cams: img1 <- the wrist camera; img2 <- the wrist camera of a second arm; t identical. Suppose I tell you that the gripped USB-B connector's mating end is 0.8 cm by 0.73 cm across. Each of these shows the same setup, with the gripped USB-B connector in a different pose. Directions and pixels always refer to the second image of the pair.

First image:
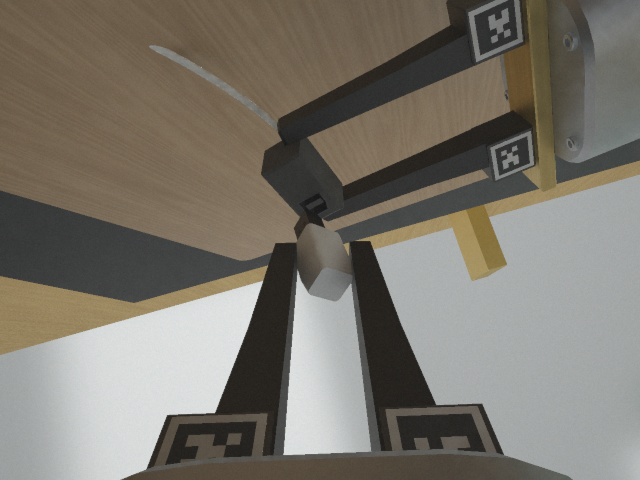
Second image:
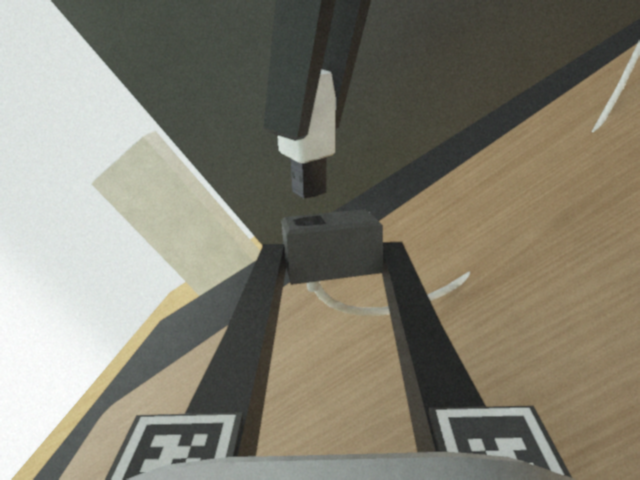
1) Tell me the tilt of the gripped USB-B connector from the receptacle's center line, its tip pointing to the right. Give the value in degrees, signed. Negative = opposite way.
-2
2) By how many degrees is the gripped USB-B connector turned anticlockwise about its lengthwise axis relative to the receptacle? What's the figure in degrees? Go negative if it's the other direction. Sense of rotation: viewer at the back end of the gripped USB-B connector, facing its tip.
+26
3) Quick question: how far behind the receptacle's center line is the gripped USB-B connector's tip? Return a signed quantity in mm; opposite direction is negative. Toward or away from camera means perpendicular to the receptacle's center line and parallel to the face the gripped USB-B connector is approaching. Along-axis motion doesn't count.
+2
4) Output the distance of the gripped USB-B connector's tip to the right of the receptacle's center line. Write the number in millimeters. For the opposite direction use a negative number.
0
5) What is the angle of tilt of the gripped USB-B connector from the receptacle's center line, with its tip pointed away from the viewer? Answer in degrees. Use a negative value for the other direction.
+14
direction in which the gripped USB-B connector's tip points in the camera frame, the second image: [-0.01, 0.85, 0.53]

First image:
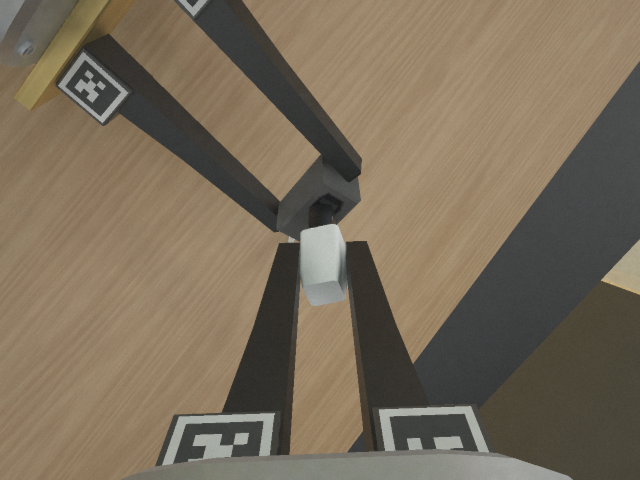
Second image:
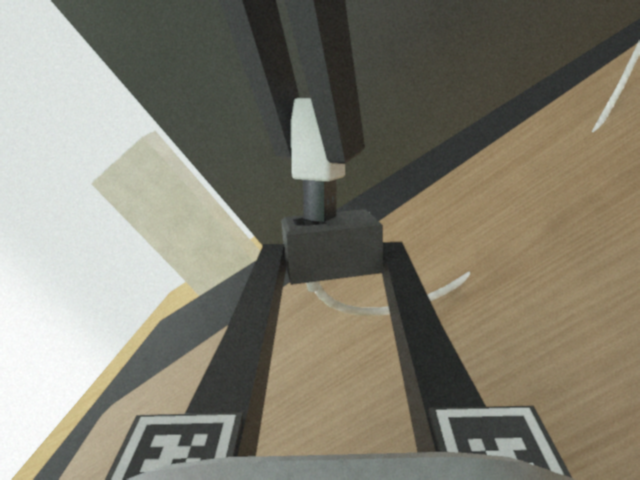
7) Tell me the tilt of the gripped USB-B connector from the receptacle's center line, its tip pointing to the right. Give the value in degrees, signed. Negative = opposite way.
-3
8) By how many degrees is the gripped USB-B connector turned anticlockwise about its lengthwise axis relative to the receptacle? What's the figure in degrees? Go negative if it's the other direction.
-37
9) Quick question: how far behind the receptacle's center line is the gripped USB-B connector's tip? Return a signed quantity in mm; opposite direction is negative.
0
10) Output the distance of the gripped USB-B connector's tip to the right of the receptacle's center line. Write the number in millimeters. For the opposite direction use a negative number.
+3
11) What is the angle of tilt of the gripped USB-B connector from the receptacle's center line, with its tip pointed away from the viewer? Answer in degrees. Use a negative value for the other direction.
-3
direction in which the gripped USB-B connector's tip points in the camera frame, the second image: [-0.01, 0.96, 0.27]

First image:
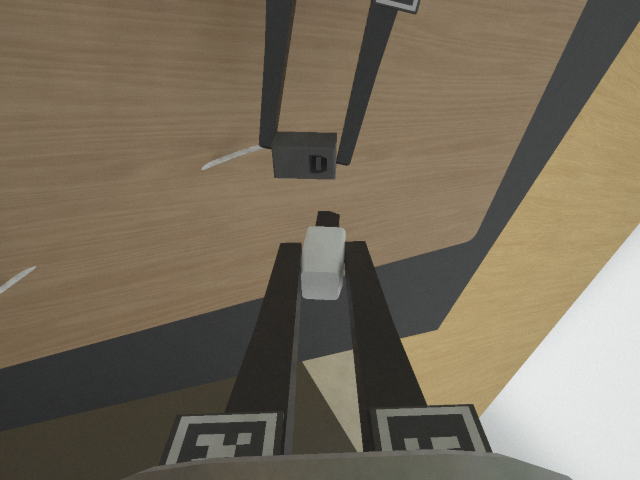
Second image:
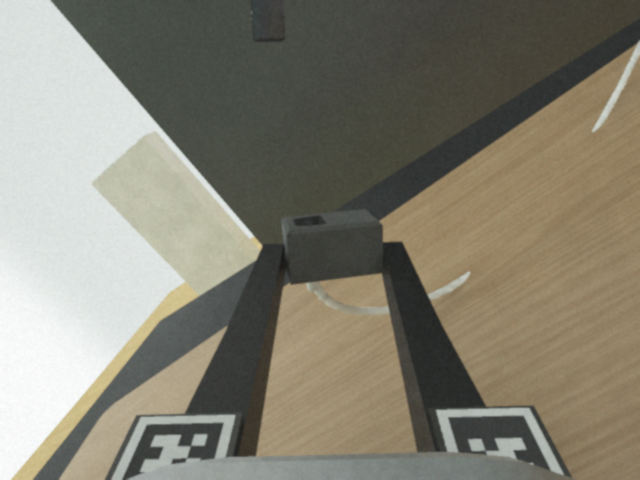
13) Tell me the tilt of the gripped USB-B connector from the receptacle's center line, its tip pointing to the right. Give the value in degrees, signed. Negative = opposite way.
-1
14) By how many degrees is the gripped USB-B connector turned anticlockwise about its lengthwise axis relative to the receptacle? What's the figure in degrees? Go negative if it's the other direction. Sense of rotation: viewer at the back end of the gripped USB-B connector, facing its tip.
0
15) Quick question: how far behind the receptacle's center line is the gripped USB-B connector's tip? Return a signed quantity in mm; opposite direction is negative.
-5
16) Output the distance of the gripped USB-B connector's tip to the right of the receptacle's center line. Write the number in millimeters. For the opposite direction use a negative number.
-7
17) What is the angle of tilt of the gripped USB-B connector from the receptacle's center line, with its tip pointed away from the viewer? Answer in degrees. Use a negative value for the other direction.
+2
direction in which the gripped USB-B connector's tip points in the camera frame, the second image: [0.02, 0.94, 0.35]
